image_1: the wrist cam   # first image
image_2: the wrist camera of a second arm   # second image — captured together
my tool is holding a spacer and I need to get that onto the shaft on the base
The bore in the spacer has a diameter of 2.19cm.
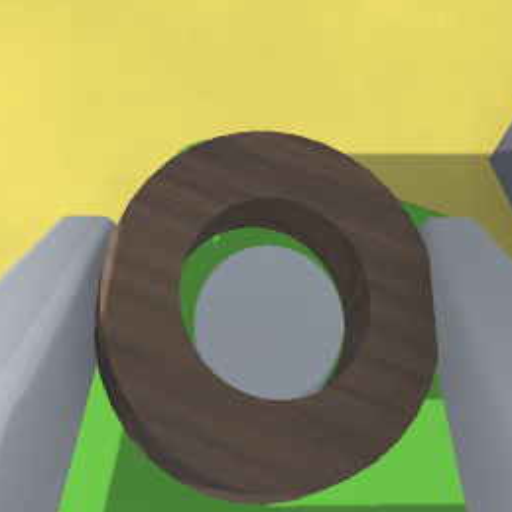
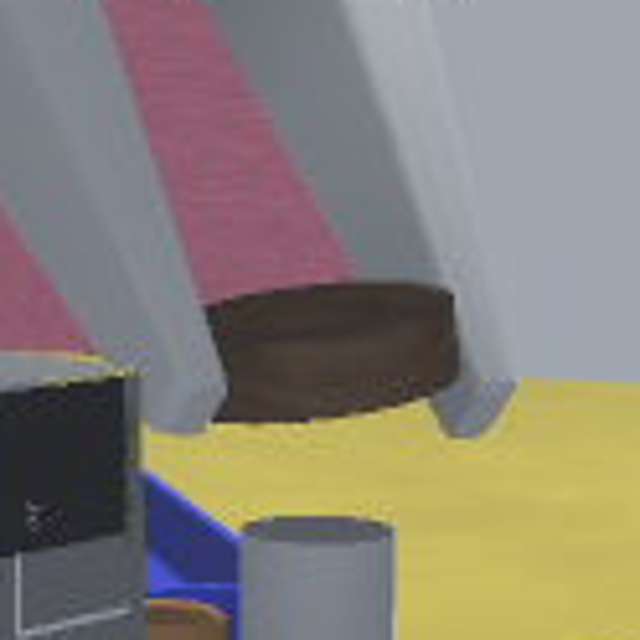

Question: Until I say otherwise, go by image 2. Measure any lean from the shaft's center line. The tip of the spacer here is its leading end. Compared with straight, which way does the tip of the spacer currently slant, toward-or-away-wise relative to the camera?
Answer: Away from the camera

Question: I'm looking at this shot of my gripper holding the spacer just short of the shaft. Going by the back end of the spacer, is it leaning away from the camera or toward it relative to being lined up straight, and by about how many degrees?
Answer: Toward the camera, 5°

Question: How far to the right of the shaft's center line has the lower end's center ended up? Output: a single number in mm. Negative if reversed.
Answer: 0.0

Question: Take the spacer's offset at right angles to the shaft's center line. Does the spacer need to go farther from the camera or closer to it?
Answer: Closer to the camera, by 5.2 mm.

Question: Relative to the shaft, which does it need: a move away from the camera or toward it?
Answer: toward

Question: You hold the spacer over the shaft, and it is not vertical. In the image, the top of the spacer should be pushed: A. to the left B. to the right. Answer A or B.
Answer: B
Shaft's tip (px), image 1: [269, 320]
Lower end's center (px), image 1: [257, 317]
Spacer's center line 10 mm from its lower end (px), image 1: [275, 293]
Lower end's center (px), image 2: [319, 388]
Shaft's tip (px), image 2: [318, 529]
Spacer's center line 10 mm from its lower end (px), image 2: [309, 314]
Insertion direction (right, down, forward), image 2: [-0.03, 0.96, 0.29]
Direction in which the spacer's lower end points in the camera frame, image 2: [0.10, 0.92, 0.37]
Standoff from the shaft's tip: 18.4 mm
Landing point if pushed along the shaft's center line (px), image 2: [318, 522]
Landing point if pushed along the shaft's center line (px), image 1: [249, 353]
